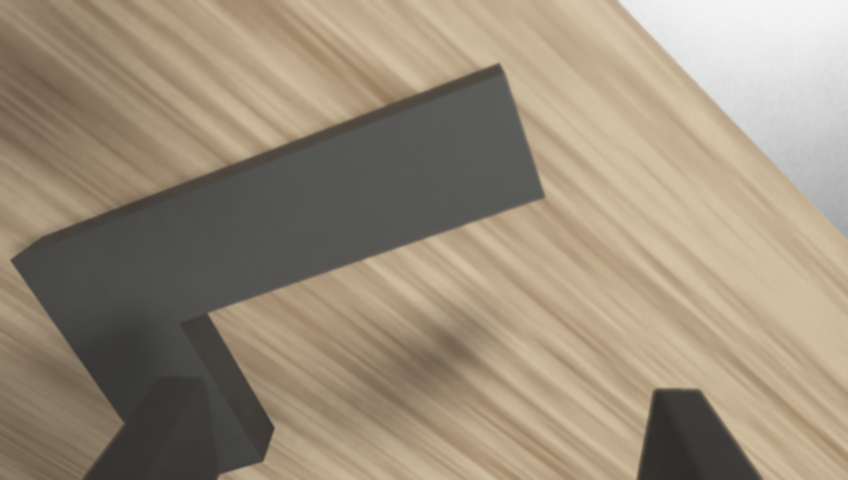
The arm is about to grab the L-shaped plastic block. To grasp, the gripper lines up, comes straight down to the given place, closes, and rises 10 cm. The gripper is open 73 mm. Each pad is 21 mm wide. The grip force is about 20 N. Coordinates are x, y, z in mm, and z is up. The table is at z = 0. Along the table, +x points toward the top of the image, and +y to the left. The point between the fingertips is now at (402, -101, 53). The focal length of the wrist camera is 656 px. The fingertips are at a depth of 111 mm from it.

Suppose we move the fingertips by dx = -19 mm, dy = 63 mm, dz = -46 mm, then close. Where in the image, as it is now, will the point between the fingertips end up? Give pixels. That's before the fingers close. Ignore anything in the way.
(175, 366)

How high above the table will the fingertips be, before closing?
7 mm

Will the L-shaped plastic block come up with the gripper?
Yes.

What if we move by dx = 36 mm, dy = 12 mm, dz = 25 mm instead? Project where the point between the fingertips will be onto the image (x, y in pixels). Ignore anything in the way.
(315, 326)

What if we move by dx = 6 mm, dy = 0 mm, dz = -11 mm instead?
(428, 364)
